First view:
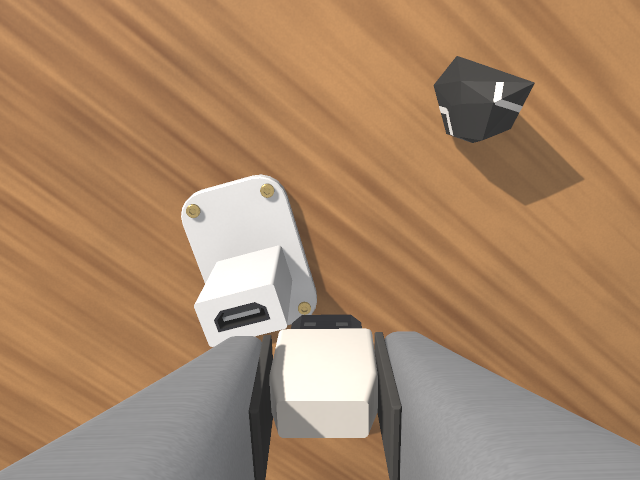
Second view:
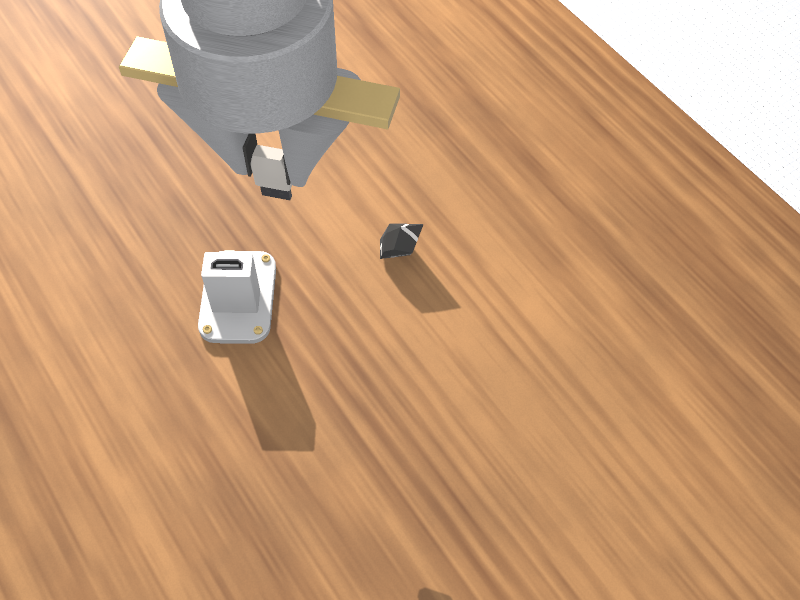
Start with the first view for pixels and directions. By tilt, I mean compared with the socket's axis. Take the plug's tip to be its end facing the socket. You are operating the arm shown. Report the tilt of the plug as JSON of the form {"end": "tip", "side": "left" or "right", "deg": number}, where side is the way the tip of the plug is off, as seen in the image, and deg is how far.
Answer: {"end": "tip", "side": "right", "deg": 2}

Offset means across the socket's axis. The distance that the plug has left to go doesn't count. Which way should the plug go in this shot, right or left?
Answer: It should go left.

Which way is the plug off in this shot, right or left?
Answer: It's off to the right.

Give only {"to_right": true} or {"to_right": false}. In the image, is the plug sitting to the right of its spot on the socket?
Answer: {"to_right": true}

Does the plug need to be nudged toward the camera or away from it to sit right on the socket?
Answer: Away from it

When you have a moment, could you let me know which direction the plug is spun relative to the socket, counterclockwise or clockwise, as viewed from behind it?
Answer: Clockwise
